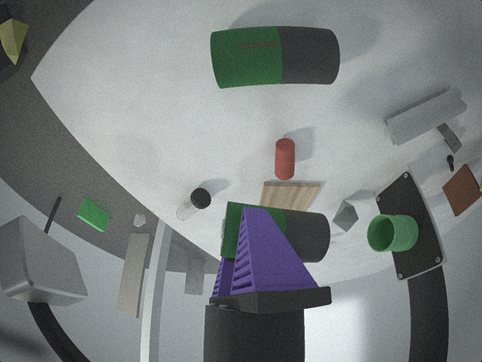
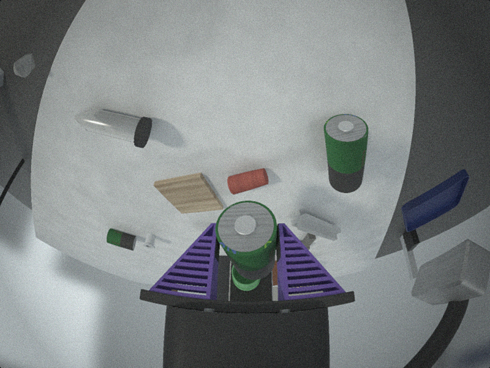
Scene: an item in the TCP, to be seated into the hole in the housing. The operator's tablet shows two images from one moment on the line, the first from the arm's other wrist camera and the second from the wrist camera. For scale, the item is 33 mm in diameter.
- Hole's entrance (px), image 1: (380, 233)
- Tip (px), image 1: (317, 237)
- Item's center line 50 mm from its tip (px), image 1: (241, 231)
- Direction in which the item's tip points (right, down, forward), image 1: [0.99, 0.15, 0.08]
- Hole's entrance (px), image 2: (246, 271)
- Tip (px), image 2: (254, 260)
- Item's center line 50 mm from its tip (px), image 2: (247, 234)
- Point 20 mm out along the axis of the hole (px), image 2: (246, 268)
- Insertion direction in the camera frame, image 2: [0.01, 0.60, 0.80]
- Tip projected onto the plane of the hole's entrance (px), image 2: (252, 277)
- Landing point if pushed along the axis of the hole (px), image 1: (387, 238)

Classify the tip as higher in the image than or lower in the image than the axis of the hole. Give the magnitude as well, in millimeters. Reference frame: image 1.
Lower, 5 mm

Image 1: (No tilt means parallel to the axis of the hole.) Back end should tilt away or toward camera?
toward

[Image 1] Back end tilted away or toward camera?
away

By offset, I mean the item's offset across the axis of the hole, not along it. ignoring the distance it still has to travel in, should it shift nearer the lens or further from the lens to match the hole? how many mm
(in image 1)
further from the lens, 10 mm

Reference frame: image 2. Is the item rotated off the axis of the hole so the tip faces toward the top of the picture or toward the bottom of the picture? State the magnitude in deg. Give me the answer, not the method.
Down, 4°

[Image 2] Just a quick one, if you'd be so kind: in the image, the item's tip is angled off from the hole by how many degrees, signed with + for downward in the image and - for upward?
+4°
